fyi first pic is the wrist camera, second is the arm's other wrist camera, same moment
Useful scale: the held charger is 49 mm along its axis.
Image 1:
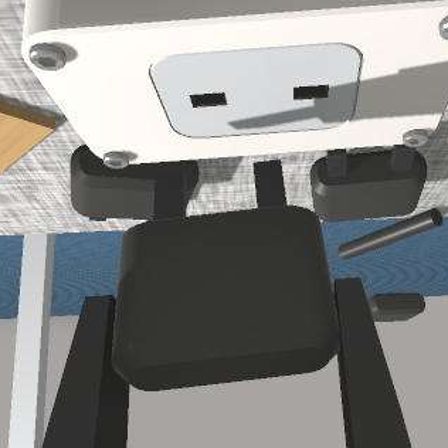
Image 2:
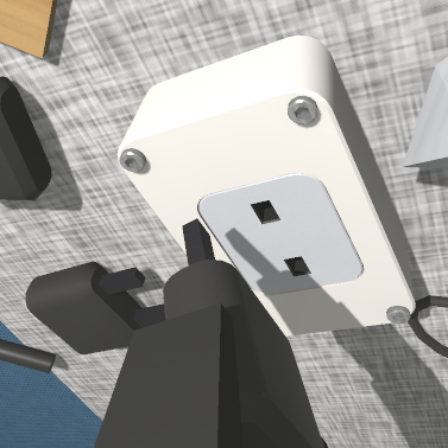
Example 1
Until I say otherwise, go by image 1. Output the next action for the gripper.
Swing the held charger's rear end 20.1° away from the camera, pivoting on its leading end. Move the held charger 9.7 mm right and 12.8 mm towards the camera. Then slide it straight in.
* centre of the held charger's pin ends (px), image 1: (219, 171)
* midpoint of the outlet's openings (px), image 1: (259, 96)
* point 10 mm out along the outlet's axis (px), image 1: (262, 138)
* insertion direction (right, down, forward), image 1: [-0.06, -0.94, 0.32]
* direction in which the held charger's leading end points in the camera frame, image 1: [-0.10, -0.78, 0.62]
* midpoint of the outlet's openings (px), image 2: (282, 240)
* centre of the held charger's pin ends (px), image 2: (216, 257)
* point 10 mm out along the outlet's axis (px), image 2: (279, 271)
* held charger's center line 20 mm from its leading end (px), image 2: (232, 325)
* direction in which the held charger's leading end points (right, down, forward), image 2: [-0.19, -0.51, 0.84]
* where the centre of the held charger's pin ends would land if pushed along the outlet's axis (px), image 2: (224, 222)
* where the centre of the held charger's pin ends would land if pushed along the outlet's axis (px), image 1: (217, 126)
